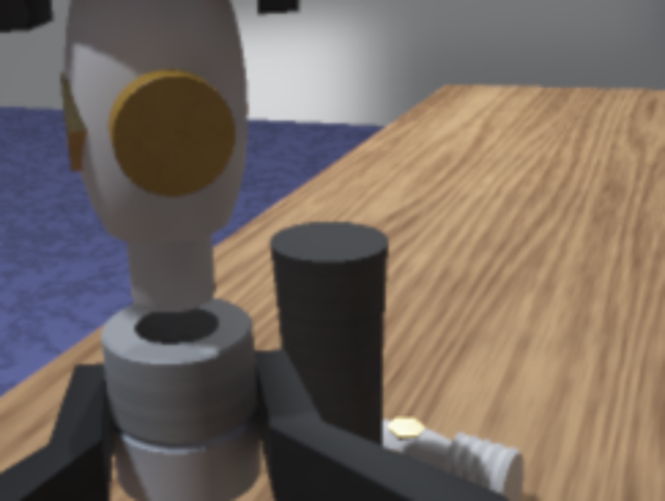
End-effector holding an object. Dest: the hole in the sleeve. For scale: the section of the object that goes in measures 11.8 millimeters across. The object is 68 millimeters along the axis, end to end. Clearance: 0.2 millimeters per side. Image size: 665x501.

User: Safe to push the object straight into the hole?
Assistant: Yes. It's lined up and straight, so slide it straight in.
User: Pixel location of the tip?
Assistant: (174, 295)
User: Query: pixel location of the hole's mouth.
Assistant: (176, 324)
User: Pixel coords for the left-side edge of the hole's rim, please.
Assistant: (134, 328)
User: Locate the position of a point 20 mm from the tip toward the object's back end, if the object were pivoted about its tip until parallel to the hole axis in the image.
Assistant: (162, 157)
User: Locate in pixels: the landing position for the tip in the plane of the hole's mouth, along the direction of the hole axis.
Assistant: (176, 324)
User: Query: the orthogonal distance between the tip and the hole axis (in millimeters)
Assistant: 0.0
